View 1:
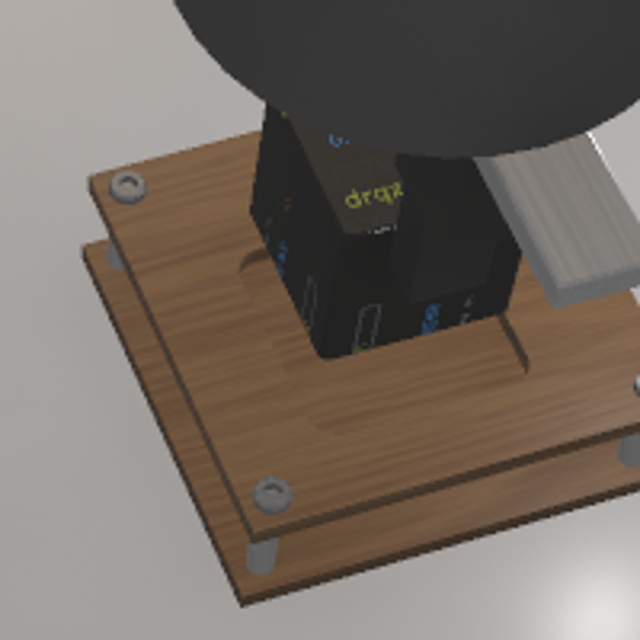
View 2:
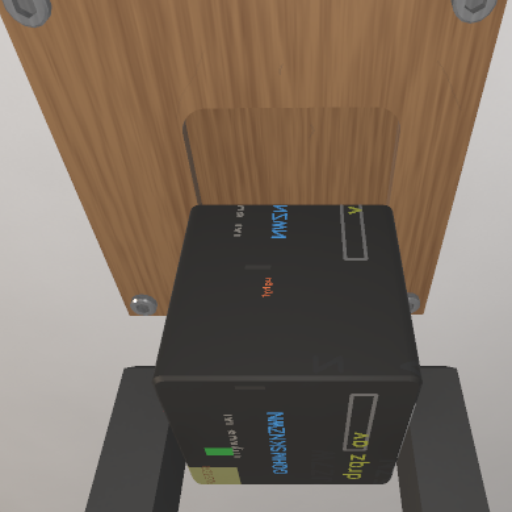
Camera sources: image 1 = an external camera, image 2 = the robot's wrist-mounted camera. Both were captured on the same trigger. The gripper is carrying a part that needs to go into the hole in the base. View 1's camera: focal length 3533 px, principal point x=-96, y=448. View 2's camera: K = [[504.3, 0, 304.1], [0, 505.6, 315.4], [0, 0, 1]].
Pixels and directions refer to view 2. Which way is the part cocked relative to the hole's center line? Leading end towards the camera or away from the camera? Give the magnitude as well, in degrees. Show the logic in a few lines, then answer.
If it were straight, the part would be seen about 46° from end-on
It's seen about 46° from end-on
Its rear end leans 46 - 46 = 0°
So: 0°
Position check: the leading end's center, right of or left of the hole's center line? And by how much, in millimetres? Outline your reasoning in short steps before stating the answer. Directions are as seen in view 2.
Leading end at x=293, y=275, hole at x=293, y=200
Gap along the axis ≈ 19.0 mm
Pushed straight in, it lands at x=294, y=213
Its miss has a component of 1.3 px right
Scale that way ≈ 4.56 px/mm
Offset = 1.3 / 4.56 = 0.3 mm
So: Right, 0.3 mm
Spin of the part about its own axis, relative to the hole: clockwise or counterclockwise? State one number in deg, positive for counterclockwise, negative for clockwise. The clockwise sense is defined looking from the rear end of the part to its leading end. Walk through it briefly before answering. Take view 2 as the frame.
Across its leading end, its midline runs from x=207, y=275 to x=379, y=275
Matched to the hole, that would run from x=207, y=275 to x=379, y=274
So it's rolled about 1° clockwise
So: -1
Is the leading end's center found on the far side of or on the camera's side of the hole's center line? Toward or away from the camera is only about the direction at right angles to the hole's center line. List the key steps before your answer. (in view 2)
View 2: leading end at x=293, y=275, hole at x=293, y=200
View 1: leading end at x=377, y=259, hole at x=382, y=317
Let g be the gap along the axis, d the offset away from view 2's camera, and s the offset to the right in view 2
s ≈ 0.3 mm
In view 2 it looks 14.4 mm out along the axis: 0.61 g + 0.79 d = 14.4
In view 1 it looks 9.6 mm out along the axis: 0.59 g - 0.41 d - 0.7 s = 9.6
Solving: g = 19.1 mm, d = 3.5 mm
So: Far side
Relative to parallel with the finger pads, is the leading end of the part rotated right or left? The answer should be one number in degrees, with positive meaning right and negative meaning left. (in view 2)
0
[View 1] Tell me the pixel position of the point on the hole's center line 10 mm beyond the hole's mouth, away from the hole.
x=389, y=284
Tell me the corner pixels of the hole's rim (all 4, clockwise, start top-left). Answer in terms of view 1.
x=229, y=256, x=443, y=198, x=539, y=378, x=318, y=441
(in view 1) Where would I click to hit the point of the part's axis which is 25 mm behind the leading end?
x=395, y=170
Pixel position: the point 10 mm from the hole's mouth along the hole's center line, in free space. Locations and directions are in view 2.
x=292, y=231
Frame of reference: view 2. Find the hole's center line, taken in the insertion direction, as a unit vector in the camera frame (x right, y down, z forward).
[0.00, -0.77, 0.64]
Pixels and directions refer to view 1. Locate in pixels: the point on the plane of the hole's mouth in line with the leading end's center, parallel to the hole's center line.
x=364, y=323
